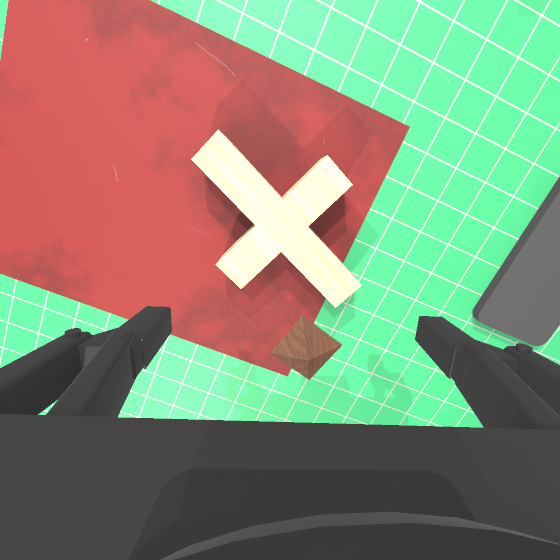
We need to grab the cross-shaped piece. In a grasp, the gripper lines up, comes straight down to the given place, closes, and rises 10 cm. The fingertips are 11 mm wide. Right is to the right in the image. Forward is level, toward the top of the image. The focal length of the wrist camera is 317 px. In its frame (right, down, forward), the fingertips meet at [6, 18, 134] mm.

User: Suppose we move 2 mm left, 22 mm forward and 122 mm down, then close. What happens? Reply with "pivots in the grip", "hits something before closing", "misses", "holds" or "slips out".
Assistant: holds

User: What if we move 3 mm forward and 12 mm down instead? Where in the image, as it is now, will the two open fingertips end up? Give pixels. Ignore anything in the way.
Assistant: [179, 303] and [406, 311]

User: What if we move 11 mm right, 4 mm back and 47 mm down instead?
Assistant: [218, 291] and [401, 298]

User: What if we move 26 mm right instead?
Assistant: [233, 319] and [477, 327]

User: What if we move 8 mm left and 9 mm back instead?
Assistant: [155, 339] and [396, 347]

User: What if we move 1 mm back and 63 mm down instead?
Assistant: [204, 277] and [373, 284]

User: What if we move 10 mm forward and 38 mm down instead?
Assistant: [192, 271] and [388, 278]

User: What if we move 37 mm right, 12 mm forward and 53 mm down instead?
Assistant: [264, 260] and [445, 267]

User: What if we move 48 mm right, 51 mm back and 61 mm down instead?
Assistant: [283, 352] and [440, 357]
